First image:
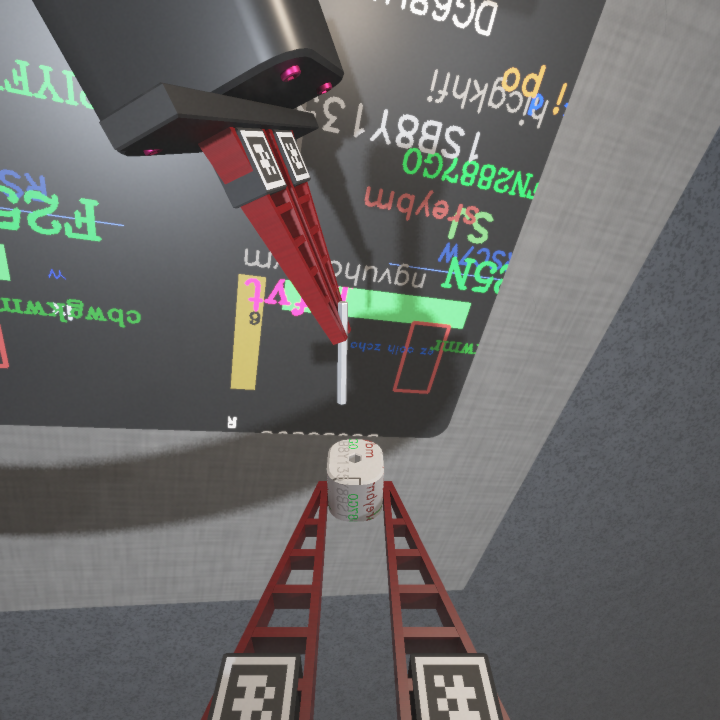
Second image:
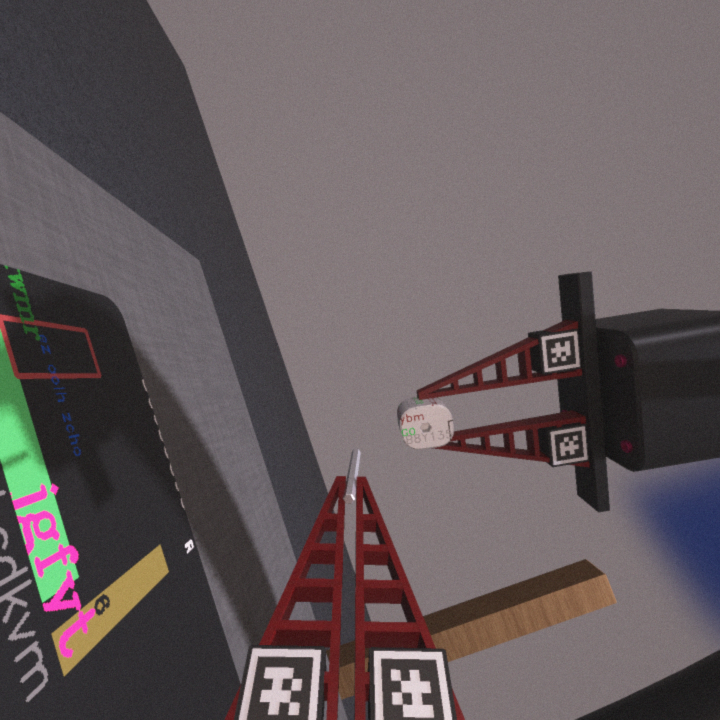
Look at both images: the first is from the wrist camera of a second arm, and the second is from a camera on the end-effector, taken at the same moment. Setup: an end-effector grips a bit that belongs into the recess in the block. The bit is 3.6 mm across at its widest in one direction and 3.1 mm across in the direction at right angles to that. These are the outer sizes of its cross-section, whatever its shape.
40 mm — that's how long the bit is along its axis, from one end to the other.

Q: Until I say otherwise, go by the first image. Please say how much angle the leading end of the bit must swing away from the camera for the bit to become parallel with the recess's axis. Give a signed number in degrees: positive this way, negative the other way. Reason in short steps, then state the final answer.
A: Leading end at (341, 402)
30 mm back along its center line: (342, 329)
If it were straight, that would be at (340, 330)
The difference has a component of 1.3 px further from the camera
At about 1.11 px/mm, that's 1.3 / 1.11 = 1.2 mm
Its rear end leans asin(1.2 / 30) = 2° that way, so its leading end points nearer to the camera
=> 2
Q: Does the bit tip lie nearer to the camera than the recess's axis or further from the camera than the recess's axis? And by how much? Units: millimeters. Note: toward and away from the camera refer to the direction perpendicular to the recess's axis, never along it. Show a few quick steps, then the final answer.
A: The first image: leading end at (341, 402), recess at (354, 457)
The second image: leading end at (356, 452), recess at (425, 428)
Let g be the gap along the axis, d the offset away from the first image's camera, and s the offset to the right in the first image
s ≈ -4.3 mm
In the first image it looks 20.5 mm out along the axis: 0.76 g + 0.65 d + 0.01 s = 20.5
In the second image it looks -29.3 mm across the axis (right is positive): -0.96 d + 0.26 s = -29.3
Solving: g = 1.9 mm, d = 29.4 mm
=> 29.4 mm further
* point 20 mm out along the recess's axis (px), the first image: (354, 405)
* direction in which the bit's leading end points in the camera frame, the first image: [-0.02, 0.92, 0.40]
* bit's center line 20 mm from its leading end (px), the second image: (352, 472)
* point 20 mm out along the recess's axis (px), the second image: (434, 446)
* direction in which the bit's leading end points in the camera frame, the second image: [0.06, -0.12, 0.99]
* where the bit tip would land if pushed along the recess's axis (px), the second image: (356, 450)
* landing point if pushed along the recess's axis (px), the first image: (341, 407)
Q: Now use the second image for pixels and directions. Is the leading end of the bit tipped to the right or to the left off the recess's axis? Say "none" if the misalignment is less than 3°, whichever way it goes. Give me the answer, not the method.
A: none
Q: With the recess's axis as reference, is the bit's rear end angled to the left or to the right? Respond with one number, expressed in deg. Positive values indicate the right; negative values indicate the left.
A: -2
